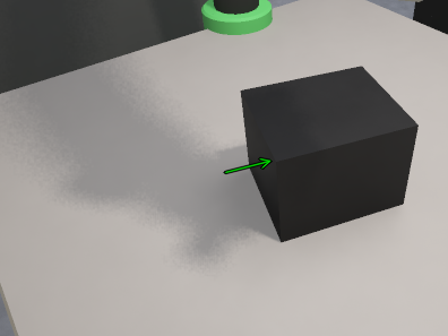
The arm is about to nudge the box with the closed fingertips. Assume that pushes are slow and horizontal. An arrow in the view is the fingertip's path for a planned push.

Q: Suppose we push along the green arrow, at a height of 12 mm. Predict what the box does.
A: It slides, and turns clockwise by about 15° (seen from above).
